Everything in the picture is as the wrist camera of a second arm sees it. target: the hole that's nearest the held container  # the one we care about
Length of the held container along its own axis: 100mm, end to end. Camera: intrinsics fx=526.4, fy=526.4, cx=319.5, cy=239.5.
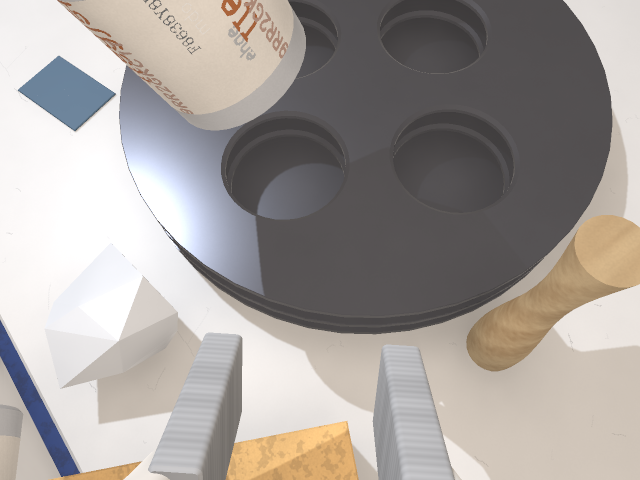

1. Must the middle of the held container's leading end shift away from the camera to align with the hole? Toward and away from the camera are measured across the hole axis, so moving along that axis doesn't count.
no
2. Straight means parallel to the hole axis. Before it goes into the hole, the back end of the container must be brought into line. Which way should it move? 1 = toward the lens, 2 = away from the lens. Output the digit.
1
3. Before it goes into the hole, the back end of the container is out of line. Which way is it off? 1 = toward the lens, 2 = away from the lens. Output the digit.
2
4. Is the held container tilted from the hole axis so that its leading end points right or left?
right
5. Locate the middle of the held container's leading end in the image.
(240, 69)
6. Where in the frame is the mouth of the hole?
(285, 163)
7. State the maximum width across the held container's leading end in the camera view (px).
140
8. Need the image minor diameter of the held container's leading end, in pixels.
90
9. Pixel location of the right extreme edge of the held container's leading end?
(302, 37)
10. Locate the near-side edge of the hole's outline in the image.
(295, 216)
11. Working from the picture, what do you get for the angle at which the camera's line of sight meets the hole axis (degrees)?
32
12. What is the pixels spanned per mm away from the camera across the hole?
1.6
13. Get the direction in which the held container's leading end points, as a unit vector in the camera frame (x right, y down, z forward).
[0.40, 0.38, 0.84]
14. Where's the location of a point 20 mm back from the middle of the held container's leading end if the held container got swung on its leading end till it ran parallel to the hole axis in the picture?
(232, 33)
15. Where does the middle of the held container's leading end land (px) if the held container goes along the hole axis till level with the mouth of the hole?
(260, 157)
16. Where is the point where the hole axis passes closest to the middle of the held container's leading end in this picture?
(271, 75)
